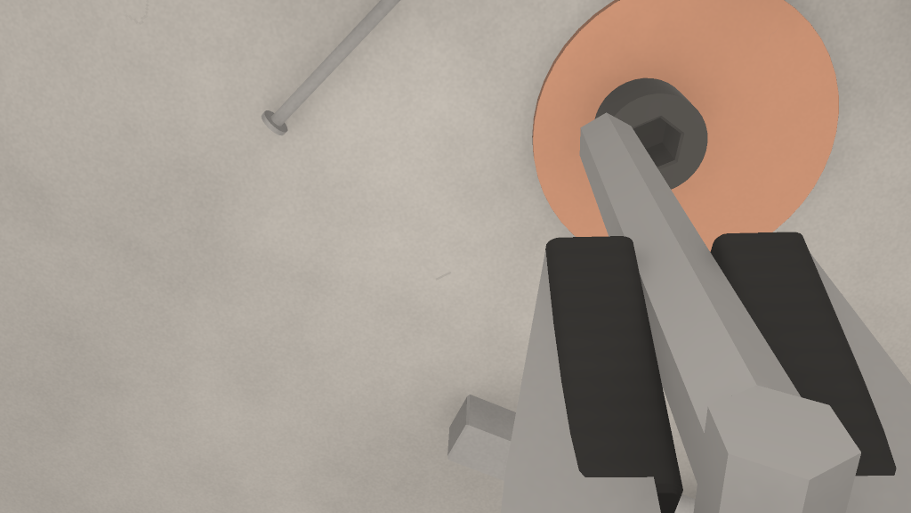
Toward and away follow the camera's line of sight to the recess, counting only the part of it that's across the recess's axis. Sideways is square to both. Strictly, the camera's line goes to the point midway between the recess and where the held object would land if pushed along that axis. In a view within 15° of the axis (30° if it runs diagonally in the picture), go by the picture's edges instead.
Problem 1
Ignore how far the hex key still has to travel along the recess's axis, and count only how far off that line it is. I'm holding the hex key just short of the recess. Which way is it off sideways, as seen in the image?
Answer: Left.
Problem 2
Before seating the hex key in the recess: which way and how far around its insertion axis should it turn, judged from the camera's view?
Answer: clockwise 8°
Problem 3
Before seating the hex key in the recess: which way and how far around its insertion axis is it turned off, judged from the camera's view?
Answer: counterclockwise 8°
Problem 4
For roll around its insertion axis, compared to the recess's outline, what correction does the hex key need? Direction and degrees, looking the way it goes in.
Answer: Clockwise 8°
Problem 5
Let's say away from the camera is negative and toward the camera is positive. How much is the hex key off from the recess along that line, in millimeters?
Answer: +10 mm
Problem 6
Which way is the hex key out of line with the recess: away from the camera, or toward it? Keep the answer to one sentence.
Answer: It is out of line toward the camera.
